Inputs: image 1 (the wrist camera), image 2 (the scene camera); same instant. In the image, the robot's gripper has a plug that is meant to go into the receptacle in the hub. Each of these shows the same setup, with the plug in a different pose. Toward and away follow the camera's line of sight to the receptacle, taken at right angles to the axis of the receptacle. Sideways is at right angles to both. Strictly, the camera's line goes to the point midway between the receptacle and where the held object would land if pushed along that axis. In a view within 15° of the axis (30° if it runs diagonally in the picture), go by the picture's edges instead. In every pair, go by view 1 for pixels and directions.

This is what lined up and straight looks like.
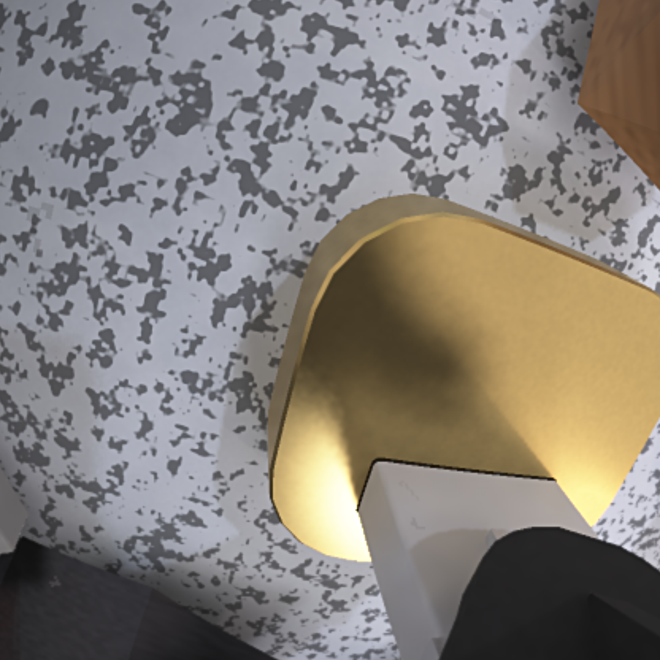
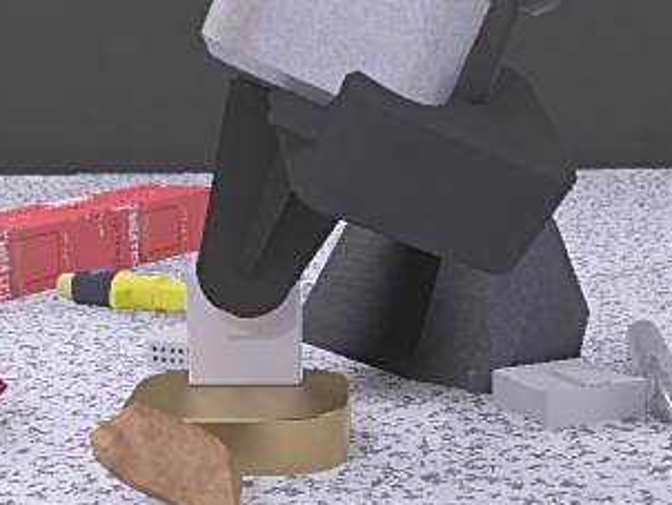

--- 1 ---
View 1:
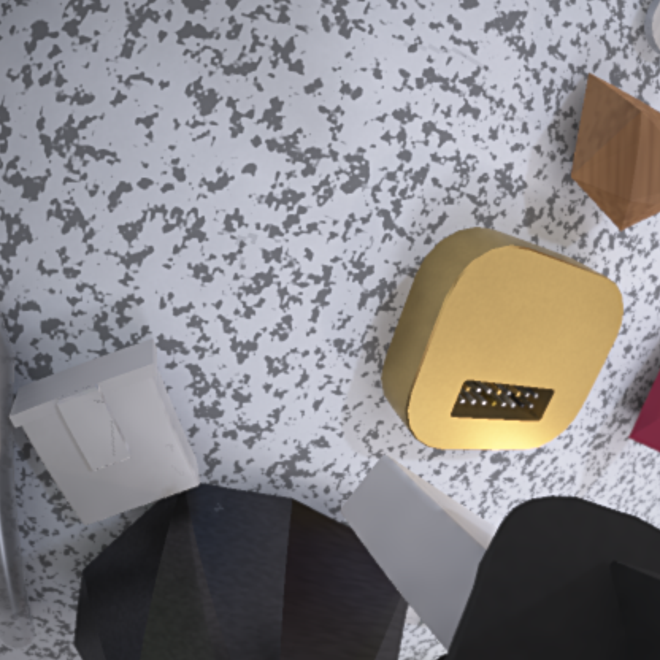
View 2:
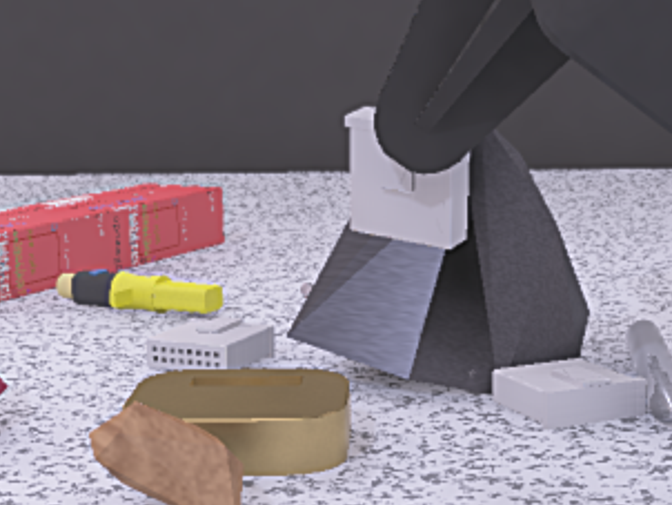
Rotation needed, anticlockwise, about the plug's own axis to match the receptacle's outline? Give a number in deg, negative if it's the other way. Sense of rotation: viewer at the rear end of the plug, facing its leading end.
29.3

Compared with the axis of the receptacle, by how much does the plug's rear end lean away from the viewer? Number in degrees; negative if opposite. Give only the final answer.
-7.3
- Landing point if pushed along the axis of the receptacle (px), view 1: [342, 387]

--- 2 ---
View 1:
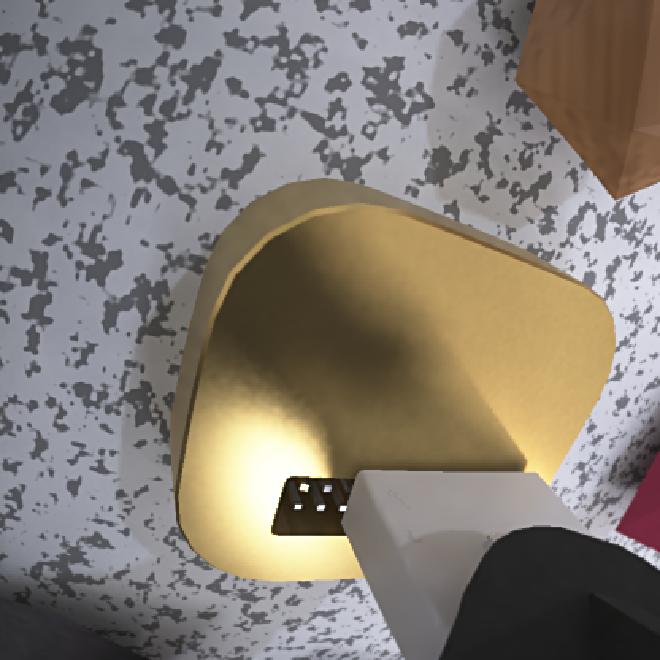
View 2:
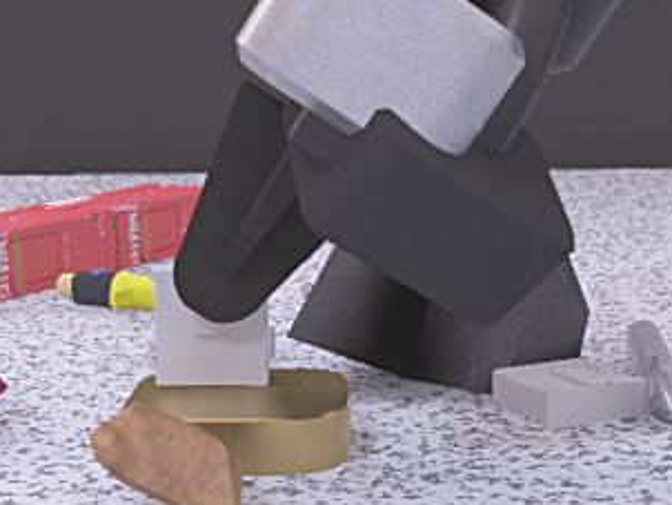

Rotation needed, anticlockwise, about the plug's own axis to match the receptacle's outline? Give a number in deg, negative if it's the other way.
-3.0

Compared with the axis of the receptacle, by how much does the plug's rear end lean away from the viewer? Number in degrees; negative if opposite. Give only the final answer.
-0.8
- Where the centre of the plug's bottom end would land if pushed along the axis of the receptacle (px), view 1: [444, 494]

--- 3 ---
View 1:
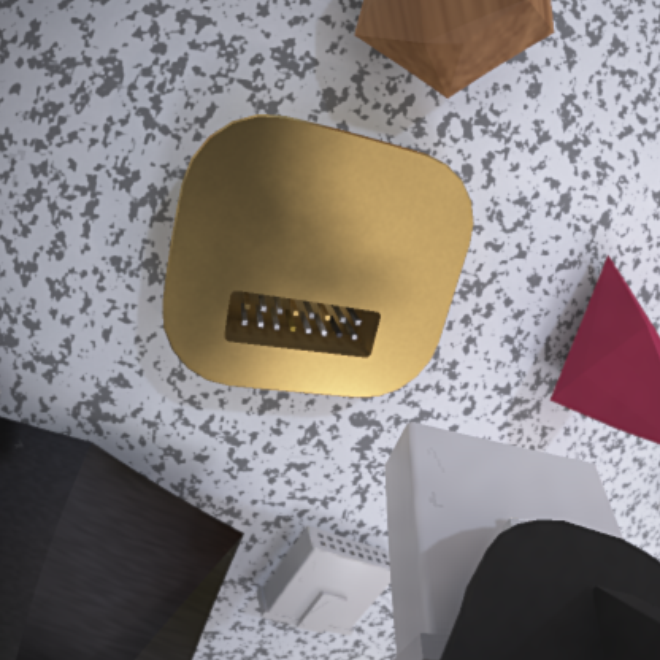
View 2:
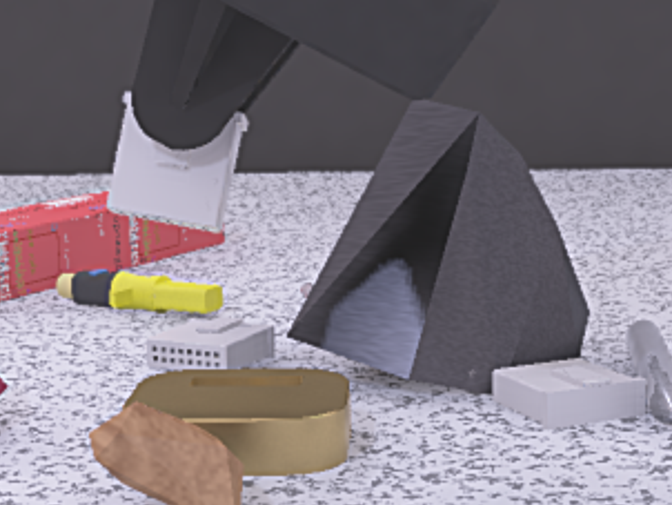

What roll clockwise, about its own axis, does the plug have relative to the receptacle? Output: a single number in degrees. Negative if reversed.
3.8

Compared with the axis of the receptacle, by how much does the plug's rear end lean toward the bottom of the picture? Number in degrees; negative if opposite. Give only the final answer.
10.8
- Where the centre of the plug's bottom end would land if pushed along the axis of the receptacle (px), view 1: [399, 343]
